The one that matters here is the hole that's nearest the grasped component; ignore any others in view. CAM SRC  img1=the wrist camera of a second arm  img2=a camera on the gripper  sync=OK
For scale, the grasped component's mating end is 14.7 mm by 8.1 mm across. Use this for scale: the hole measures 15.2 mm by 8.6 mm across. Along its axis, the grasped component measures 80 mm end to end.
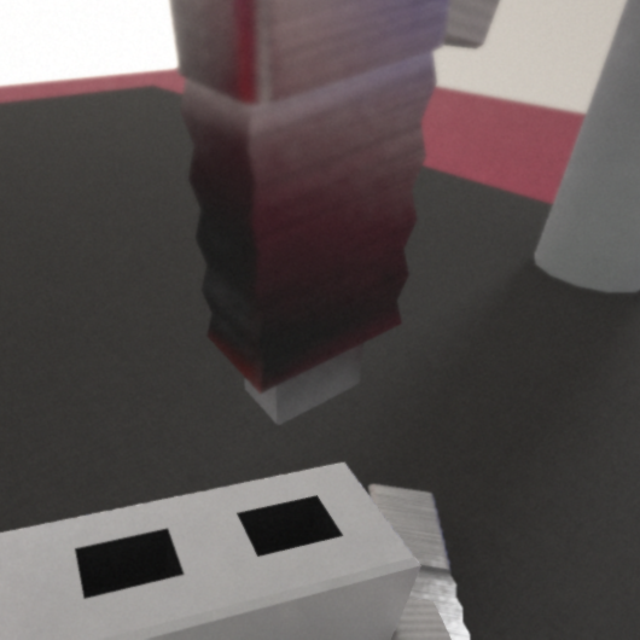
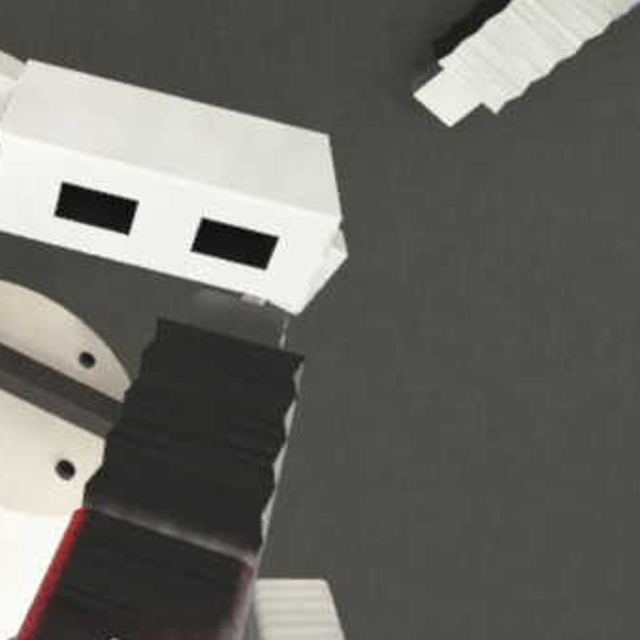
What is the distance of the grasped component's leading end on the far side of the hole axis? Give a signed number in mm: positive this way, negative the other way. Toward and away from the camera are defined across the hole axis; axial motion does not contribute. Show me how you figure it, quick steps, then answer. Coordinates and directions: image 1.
Image 1: tip at (301, 388), hole at (289, 524)
Image 2: tip at (241, 317), hole at (234, 244)
Let g be the gap along the axis, d the offset away from image 1's camera, and s the offset to the right in image 1
s ≈ -2.2 mm
In image 1 it looks 19.0 mm out along the axis: 0.66 g + 0.76 d + 0.01 s = 19.0
In image 2 it looks 12.0 mm out along the axis: 0.59 g - 0.5 d + 0.63 s = 12.0
Solving: g = 25.3 mm, d = 3.1 mm
Final answer: 3.1
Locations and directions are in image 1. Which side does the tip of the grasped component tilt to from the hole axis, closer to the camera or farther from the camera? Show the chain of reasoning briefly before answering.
If it were straight, the grasped component would be seen about 53° from end-on
It's seen about 43° from end-on
Its rear end leans 53 - 43 = 10° closer to the camera, so its tip points farther from the camera
Final answer: farther
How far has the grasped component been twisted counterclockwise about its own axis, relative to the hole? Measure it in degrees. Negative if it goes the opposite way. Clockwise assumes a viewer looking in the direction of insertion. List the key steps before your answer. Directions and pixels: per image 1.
Across its tip, its midline runs from (262, 408) to (339, 369)
Matched to the hole, that would run from (258, 402) to (343, 374)
So it's rolled about 10° counterclockwise
Final answer: 10
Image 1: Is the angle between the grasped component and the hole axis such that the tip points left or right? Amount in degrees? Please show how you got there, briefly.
Tip at (301, 388)
50 mm back along its center line: (305, 36)
If it were straight, that would be at (372, 21)
The difference has a component of 58.4 px left
At about 9.99 px/mm, that's 58.4 / 9.99 = 5.8 mm
Its rear end leans asin(5.8 / 50) = 7° that way, so its tip points right
Final answer: right, 7°
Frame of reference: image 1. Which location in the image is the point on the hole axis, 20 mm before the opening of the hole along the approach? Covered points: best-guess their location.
(308, 433)
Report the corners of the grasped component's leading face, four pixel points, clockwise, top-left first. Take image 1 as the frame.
(248, 391), (322, 355), (356, 385), (278, 425)
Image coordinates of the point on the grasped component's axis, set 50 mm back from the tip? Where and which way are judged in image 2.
(154, 586)
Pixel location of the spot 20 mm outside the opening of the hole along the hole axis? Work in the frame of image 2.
(233, 313)
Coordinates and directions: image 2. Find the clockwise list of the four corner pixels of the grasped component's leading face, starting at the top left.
(201, 289), (286, 310), (280, 345), (197, 323)
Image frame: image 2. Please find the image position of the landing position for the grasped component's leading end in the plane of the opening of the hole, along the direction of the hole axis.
(240, 228)
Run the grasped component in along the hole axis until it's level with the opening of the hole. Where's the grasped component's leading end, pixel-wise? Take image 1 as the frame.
(279, 505)
